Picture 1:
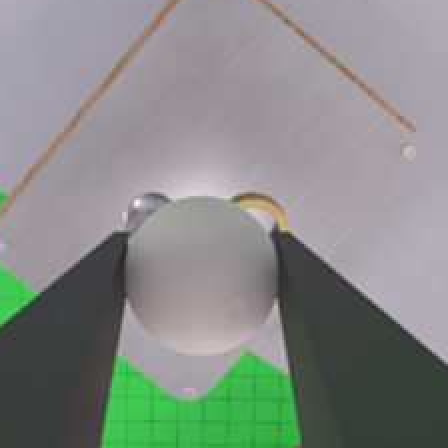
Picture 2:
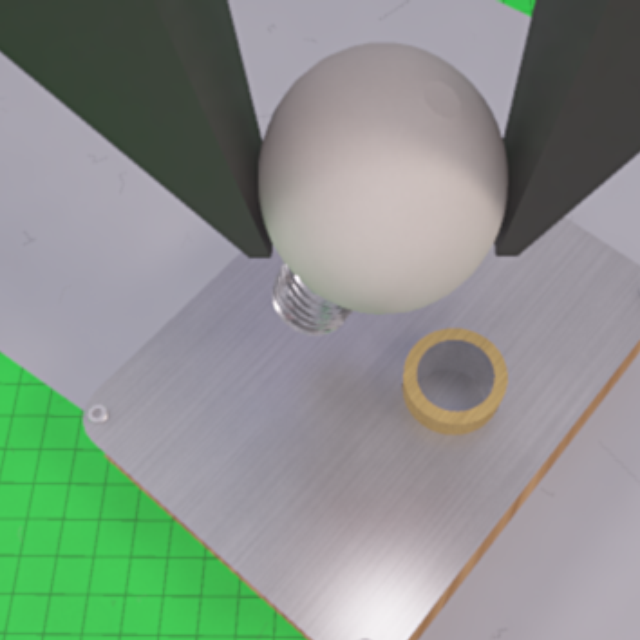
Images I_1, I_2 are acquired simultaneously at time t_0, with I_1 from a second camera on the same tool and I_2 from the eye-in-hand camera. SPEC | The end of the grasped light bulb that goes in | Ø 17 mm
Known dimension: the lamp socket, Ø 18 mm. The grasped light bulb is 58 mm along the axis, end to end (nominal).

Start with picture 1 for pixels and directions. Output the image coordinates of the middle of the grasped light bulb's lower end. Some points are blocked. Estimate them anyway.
[149, 217]
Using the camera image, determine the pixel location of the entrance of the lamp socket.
[252, 235]
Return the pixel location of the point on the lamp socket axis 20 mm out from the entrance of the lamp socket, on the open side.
[257, 260]
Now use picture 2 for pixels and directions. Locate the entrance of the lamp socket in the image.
[455, 374]
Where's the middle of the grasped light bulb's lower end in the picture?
[309, 300]
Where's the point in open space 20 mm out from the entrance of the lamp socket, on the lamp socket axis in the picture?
[466, 334]
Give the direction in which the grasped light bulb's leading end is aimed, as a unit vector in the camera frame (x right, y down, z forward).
[-0.40, 0.24, 0.89]
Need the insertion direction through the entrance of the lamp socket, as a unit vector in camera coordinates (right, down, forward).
[0.00, 0.30, 0.95]
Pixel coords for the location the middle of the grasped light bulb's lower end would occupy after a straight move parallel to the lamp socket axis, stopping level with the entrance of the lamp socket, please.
[317, 332]
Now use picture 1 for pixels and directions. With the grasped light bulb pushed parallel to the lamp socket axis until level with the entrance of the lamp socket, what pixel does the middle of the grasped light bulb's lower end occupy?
[152, 202]
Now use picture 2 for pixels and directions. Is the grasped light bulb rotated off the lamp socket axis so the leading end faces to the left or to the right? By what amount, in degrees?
23.7° left
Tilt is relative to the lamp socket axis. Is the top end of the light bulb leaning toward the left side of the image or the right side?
Right side
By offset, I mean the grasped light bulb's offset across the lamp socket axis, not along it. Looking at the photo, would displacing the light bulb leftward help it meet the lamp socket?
No
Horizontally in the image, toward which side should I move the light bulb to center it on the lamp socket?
The right.
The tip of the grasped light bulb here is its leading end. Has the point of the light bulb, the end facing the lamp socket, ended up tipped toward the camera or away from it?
Away from it
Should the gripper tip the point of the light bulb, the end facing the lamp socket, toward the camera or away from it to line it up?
Toward the camera
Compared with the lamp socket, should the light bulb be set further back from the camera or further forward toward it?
Further forward
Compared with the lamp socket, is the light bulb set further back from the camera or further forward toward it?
Further back
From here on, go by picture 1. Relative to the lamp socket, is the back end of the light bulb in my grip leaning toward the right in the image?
Yes
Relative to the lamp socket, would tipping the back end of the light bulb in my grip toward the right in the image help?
No
